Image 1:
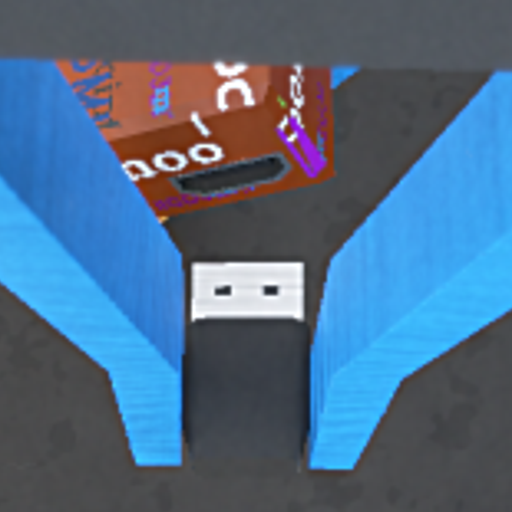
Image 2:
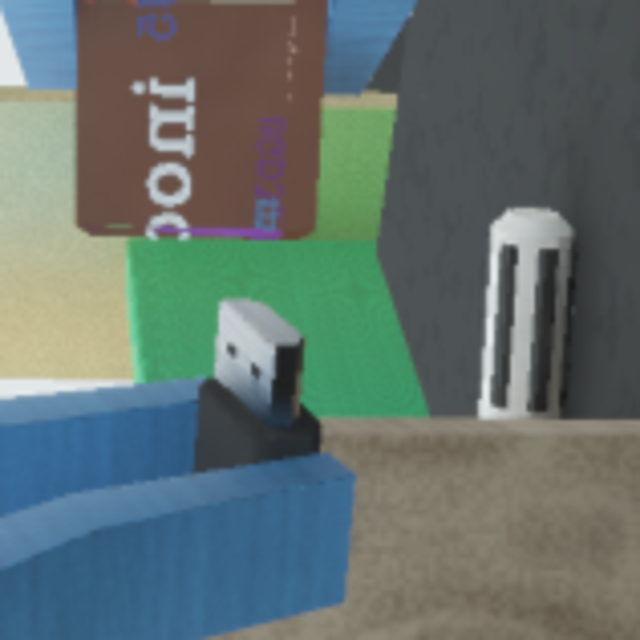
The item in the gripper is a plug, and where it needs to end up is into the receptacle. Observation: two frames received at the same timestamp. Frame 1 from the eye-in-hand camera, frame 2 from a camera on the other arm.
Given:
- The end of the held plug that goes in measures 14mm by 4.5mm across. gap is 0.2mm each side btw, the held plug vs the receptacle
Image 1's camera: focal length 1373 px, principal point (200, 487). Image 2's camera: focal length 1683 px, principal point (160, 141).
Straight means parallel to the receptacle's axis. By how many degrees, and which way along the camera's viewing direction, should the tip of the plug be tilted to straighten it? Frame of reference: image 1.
1.7° toward the camera
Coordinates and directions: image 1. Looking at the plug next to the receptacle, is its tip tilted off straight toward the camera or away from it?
Its tip is tilted off away from the camera.
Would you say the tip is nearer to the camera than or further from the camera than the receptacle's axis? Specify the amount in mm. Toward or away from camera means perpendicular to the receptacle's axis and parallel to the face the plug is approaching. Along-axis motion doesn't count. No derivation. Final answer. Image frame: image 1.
4 mm further
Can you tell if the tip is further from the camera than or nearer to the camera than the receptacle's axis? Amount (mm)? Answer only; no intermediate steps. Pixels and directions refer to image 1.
4 mm further
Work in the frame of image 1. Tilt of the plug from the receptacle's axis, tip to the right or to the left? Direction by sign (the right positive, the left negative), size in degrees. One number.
1.1
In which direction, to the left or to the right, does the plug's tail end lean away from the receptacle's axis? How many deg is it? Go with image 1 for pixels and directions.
1.1 degrees left
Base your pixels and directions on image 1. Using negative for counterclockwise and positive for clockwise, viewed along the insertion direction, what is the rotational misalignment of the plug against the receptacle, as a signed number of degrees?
+20.7°
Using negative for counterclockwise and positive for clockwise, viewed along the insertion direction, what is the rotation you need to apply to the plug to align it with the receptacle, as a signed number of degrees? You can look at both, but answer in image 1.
-20.7°
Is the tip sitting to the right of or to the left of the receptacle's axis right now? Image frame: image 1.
right
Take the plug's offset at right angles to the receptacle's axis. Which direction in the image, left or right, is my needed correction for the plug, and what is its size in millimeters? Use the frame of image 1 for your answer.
Left, 2 mm
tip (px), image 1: (248, 269)
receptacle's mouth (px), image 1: (232, 176)
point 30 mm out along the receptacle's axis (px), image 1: (233, 388)
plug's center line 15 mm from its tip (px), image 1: (246, 374)
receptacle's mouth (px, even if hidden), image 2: (231, 210)
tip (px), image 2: (266, 320)
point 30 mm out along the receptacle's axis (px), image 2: (220, 479)
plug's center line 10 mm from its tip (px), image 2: (259, 409)
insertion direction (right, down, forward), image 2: [0.03, -0.97, -0.24]
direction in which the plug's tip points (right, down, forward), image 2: [0.06, -0.97, -0.25]
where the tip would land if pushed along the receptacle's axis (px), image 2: (270, 212)
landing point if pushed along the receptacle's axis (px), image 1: (247, 190)
